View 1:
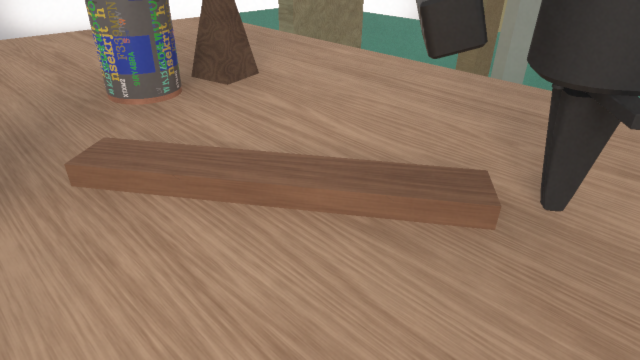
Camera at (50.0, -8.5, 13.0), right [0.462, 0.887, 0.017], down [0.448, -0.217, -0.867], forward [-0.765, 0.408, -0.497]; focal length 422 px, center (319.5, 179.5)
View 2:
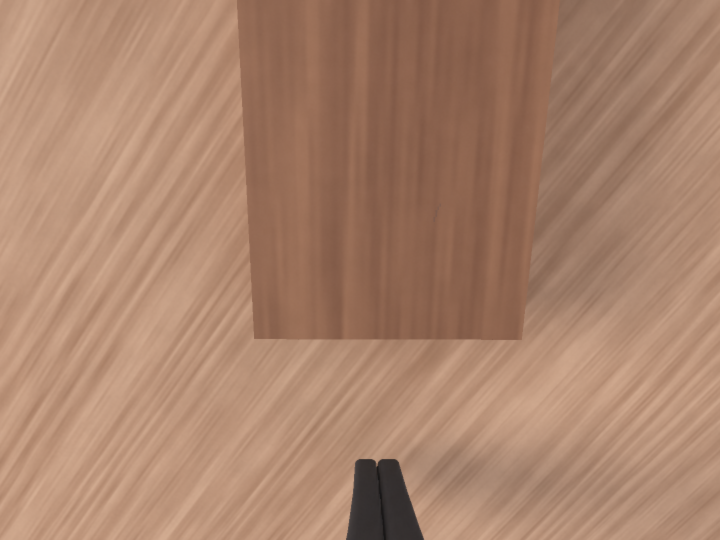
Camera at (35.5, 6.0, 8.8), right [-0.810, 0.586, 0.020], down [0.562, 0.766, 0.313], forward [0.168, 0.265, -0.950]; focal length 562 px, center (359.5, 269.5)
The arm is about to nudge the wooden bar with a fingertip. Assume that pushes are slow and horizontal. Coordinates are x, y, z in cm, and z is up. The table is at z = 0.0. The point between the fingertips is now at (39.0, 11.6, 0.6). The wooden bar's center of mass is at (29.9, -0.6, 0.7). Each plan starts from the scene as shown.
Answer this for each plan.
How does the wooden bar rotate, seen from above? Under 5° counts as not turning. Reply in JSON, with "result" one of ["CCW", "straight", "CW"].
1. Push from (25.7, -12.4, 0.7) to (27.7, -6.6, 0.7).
{"result": "straight"}
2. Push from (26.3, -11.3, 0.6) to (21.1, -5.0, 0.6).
{"result": "CW"}
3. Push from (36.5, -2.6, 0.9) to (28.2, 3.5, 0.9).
{"result": "CCW"}
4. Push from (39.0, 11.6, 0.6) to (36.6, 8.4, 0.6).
{"result": "straight"}
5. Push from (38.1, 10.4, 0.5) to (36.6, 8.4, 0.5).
{"result": "straight"}
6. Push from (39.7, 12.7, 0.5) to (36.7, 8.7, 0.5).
{"result": "straight"}
